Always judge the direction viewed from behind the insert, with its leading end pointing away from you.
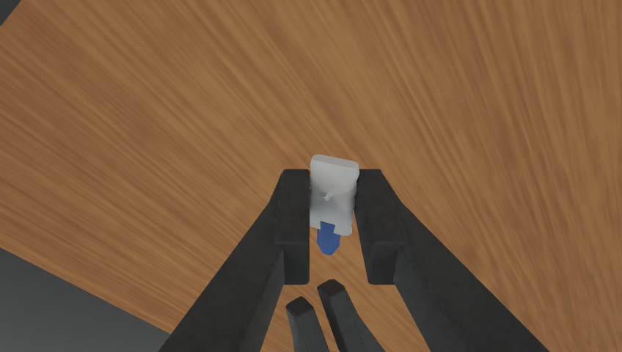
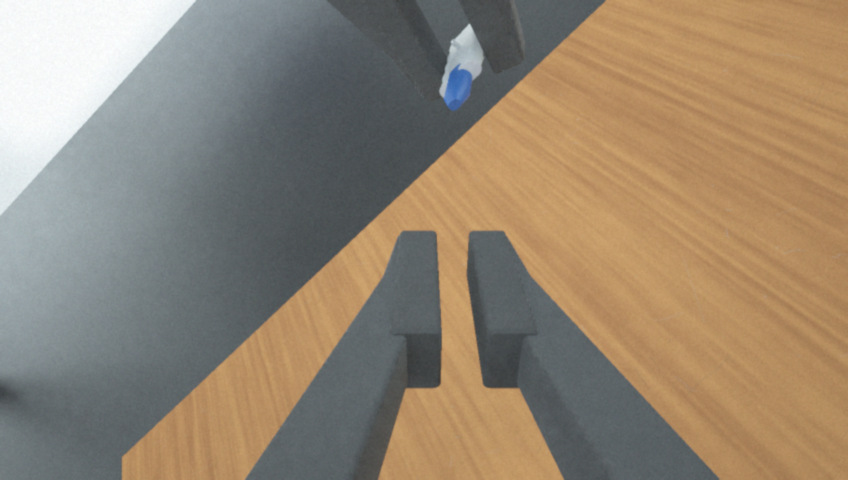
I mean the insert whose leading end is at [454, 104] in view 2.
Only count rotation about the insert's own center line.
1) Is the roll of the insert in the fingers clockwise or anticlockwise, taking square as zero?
clockwise

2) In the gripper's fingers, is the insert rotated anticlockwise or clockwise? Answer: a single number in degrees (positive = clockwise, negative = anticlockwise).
22.0
